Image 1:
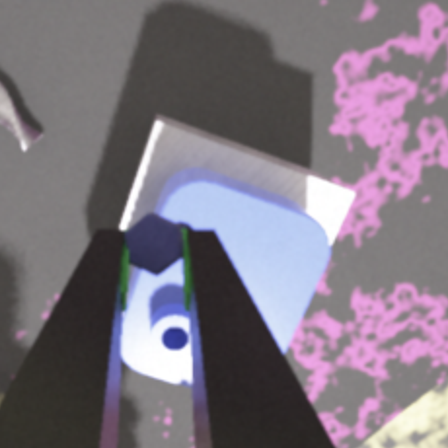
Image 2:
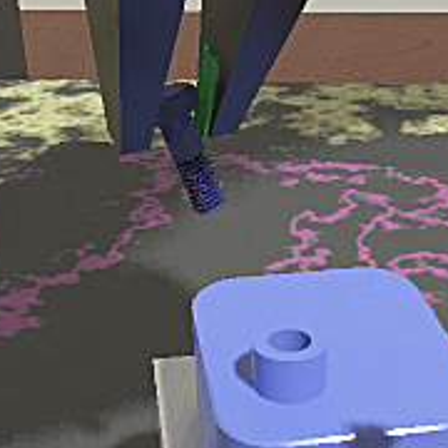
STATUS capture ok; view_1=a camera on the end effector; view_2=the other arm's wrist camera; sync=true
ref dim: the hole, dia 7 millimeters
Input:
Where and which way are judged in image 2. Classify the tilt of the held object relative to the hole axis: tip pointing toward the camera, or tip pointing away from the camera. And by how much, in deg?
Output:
Toward, 1 degree

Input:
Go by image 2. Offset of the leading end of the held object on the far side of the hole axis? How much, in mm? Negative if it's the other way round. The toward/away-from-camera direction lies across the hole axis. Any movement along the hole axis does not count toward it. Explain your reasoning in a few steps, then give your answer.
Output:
Image 2: tip at (210, 207), hole at (289, 340)
Image 1: tip at (182, 235), hole at (175, 338)
Let g be the gap along the axis, d the offset away from image 2's camera, and s the offset to the right in image 2
s ≈ -12.6 mm
In image 2 it looks 23.3 mm out along the axis: 0.85 g + 0.52 d + 0.03 s = 23.3
In image 1 it looks -20.9 mm out along the axis: 0.43 g - 0.77 d + 0.48 s = -20.9
Solving: g = 12.0 mm, d = 26.0 mm
Answer: 26.0

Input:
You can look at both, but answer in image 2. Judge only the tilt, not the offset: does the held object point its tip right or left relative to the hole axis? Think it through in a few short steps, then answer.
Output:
Tip at (210, 207)
20 mm back along its center line: (167, 102)
If it were straight, that would be at (206, 96)
The difference has a component of 39.7 px left
At about 6.03 px/mm, that's 39.7 / 6.03 = 6.6 mm
Its tail end leans asin(6.6 / 20) = 19° that way, so its tip points right
Answer: Right
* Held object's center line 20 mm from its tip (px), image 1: (154, 244)
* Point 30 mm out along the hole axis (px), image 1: (180, 407)
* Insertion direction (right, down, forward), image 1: [0.00, -0.32, 0.95]
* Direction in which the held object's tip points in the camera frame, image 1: [0.28, -0.14, 0.95]
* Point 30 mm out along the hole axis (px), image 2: (290, 160)
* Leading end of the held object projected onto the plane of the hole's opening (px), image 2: (213, 266)
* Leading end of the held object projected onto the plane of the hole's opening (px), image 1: (179, 222)

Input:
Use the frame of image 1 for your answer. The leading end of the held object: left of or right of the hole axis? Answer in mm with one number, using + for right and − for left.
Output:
4.1

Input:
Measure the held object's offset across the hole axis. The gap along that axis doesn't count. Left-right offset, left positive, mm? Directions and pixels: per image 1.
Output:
-4.1 mm

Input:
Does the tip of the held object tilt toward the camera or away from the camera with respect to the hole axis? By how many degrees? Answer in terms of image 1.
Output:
Away, 12 degrees

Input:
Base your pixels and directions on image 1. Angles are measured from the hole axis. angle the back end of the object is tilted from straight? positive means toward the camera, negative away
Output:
+12°
